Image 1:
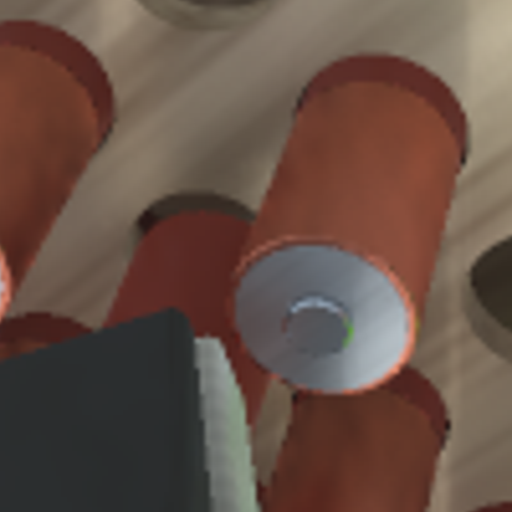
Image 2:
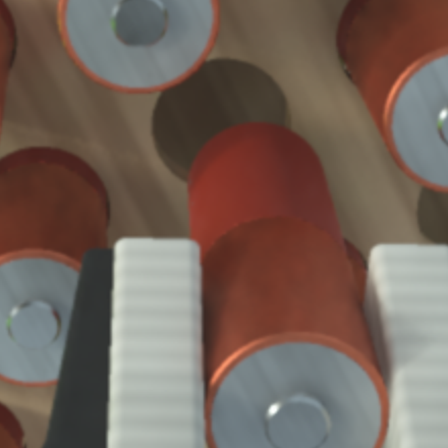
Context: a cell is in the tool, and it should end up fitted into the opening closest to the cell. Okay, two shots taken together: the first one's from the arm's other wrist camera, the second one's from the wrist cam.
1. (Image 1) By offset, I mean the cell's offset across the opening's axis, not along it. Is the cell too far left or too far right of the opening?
right

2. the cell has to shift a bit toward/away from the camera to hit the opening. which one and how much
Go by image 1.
away, 5 mm
